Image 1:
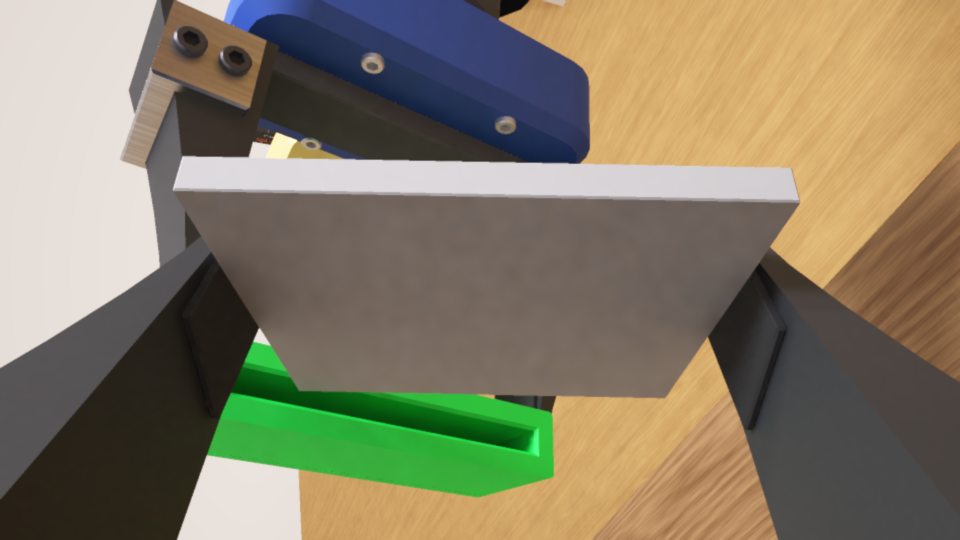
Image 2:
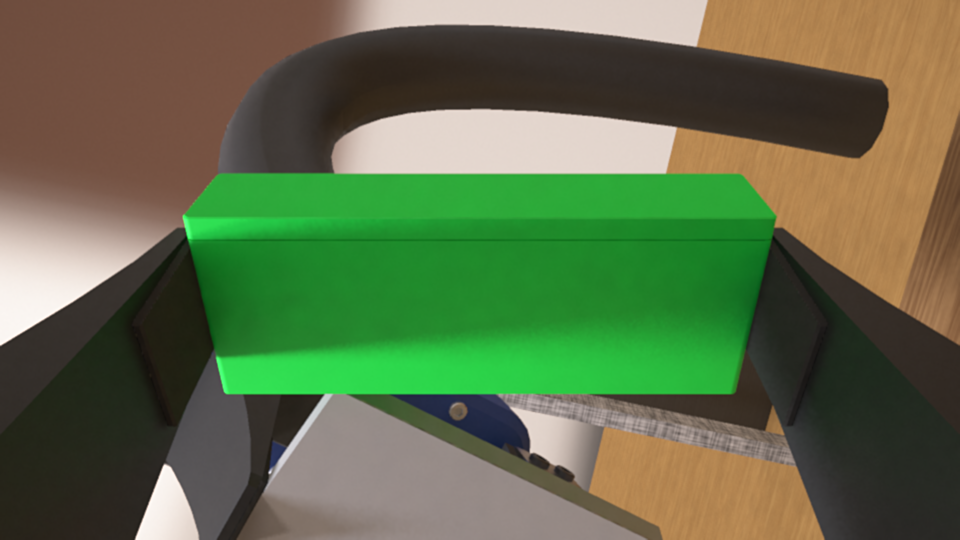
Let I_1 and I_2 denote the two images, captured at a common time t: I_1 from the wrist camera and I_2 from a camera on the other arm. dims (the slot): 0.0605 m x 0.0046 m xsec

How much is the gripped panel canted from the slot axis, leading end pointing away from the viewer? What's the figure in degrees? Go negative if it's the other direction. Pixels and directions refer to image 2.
2
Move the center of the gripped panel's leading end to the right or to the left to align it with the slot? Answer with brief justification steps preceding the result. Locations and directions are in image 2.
Leading end at [513, 463], slot at [479, 363]
Gap along the axis ≈ 18.1 mm
Pushed straight in, it lands at [516, 370]
Its miss has a component of 36.6 px to the right
Scale that way ≈ 7.05 px/mm
Offset = 36.6 / 7.05 = 5.2 mm
Answer: Left
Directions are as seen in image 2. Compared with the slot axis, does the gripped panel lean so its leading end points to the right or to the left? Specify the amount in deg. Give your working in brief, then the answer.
Leading end at [513, 463]
10 mm back along its center line: [477, 502]
If it were straight, that would be at [511, 508]
The difference has a component of 34.2 px to the left
At about 6.24 px/mm, that's 34.2 / 6.24 = 5.5 mm
Its back end leans asin(5.5 / 10) = 33° that way, so its leading end points to the right
Answer: Right, 33°
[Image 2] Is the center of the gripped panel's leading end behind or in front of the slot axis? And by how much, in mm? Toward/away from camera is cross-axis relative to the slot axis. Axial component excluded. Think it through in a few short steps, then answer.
Image 2: leading end at [513, 463], slot at [479, 363]
Image 1: leading end at [482, 382], slot at [402, 413]
Let g be the gap along the axis, d the offset away from image 2's camera, and s the offset to the right in image 2
s ≈ 5.2 mm
In image 2 it looks 15.4 mm out along the axis: 0.79 g - 0.61 d + 0.02 s = 15.4
In image 1 it looks 1.4 mm across the axis (down is positive): 0.85 d + 0.53 s = 1.4
Solving: g = 18.1 mm, d = -1.6 mm
Answer: In front, 1.6 mm
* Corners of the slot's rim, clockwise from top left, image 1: [237, 364], [535, 430], [536, 452], [232, 391]
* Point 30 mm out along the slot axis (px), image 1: [497, 365]
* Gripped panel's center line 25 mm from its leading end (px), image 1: [483, 317]
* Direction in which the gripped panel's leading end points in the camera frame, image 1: [0.00, 0.50, 0.87]
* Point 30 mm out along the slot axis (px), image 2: [479, 508]
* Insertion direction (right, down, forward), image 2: [0.00, -0.86, -0.51]
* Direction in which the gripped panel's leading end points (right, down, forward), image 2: [0.55, -0.73, -0.41]
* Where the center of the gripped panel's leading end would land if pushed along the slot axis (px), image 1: [427, 409]
